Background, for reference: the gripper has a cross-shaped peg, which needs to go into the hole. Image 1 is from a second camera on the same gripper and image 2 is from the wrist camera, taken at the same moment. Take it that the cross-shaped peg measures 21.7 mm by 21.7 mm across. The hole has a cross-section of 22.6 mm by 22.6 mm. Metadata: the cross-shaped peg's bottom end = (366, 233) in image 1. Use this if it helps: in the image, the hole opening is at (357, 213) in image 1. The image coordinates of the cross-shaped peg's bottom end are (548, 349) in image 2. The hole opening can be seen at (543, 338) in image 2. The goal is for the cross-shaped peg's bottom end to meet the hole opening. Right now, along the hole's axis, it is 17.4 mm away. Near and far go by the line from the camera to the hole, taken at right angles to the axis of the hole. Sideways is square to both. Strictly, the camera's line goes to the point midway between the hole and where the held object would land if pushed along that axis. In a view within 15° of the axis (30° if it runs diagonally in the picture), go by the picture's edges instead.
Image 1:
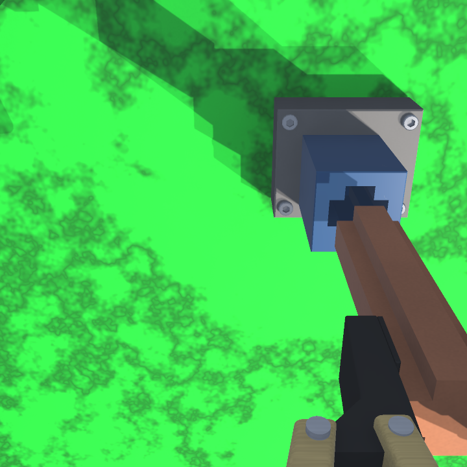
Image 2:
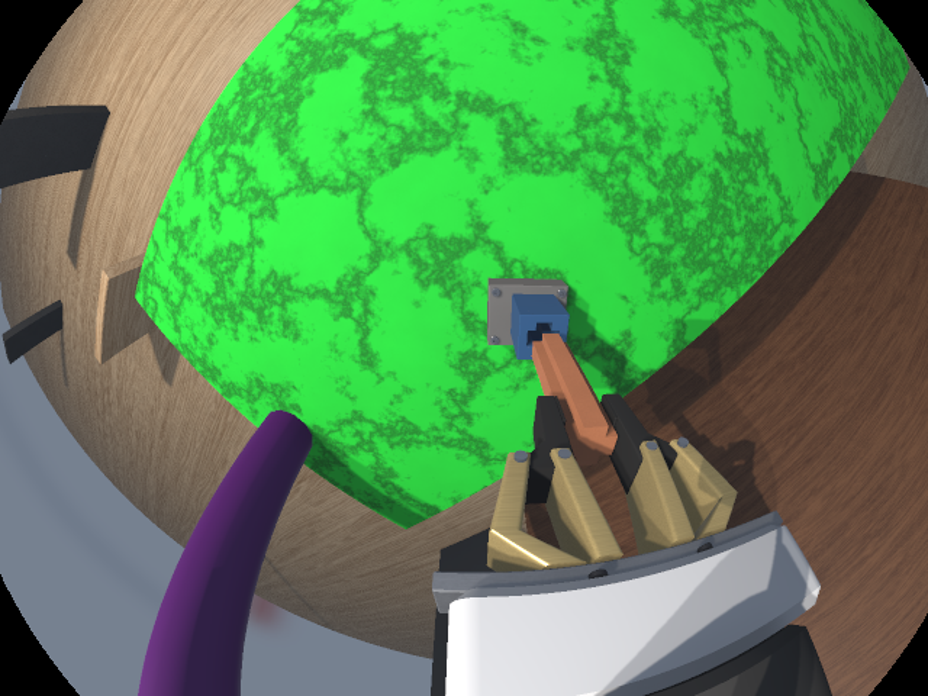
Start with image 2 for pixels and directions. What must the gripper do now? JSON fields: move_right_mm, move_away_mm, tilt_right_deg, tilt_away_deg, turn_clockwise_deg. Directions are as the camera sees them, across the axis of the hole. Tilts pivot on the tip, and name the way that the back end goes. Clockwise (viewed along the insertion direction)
{"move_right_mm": -0.4, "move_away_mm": 0.0, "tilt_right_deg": 0, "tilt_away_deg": 0, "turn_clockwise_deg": 0}
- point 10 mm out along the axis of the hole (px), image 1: (362, 224)
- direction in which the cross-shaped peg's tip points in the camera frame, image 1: [0.00, -0.44, 0.90]
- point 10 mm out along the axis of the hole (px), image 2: (546, 344)
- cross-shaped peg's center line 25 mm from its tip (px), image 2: (557, 368)
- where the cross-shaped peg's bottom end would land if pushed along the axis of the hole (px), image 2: (543, 337)
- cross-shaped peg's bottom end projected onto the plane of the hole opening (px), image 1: (356, 213)
